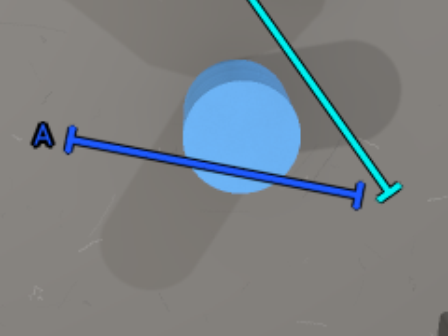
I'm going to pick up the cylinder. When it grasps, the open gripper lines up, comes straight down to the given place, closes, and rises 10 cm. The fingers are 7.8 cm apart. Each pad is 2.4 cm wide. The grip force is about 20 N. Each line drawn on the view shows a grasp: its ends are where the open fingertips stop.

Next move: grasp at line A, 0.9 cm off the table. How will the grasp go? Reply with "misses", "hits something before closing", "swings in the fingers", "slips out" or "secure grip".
secure grip
